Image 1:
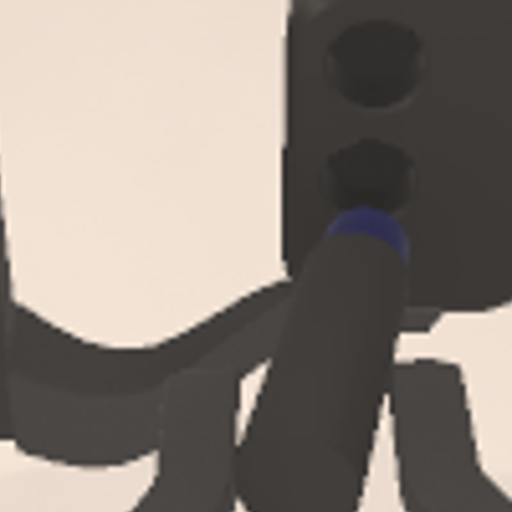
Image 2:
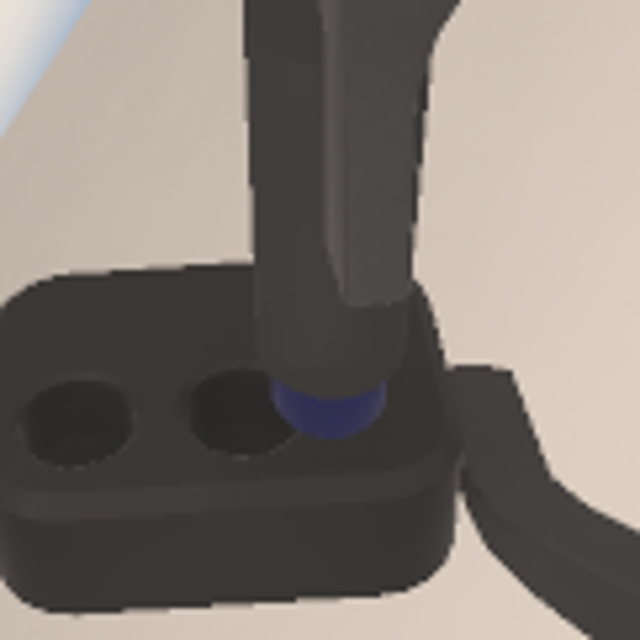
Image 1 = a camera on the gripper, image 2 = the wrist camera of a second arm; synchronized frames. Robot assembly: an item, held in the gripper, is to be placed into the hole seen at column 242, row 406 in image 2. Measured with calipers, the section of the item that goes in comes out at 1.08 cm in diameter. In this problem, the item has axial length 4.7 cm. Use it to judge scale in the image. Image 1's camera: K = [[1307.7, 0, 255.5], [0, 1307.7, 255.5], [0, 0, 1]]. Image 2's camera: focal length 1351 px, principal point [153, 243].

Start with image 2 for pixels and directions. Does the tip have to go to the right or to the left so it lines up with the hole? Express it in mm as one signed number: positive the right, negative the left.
-8.1
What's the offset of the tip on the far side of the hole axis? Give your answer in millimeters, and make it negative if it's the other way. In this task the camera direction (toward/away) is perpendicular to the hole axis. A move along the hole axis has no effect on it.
+0.7
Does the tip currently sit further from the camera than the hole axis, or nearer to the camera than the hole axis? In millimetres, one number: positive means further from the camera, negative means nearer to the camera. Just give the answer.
+0.7
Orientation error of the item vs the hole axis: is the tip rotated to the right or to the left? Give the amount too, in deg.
0°
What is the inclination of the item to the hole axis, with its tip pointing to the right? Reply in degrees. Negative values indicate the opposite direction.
0
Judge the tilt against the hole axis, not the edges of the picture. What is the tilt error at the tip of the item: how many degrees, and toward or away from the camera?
9° away from the camera
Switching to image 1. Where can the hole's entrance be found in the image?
[369, 183]
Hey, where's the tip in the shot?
[367, 242]
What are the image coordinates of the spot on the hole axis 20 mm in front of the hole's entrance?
[370, 272]
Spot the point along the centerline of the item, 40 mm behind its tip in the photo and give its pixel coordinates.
[308, 443]
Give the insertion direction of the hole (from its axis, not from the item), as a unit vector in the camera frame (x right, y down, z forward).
[0.07, -0.55, 0.84]
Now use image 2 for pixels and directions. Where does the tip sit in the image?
[328, 392]
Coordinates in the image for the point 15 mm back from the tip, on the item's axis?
[331, 292]
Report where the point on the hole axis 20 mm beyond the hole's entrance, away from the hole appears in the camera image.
[234, 244]
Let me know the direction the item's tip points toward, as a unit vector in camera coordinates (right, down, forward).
[0.08, 0.66, 0.75]
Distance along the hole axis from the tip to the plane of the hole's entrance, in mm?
1.0 mm
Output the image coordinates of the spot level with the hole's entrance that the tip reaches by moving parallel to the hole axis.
[328, 399]
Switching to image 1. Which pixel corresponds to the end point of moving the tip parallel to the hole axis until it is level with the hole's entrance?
[367, 238]
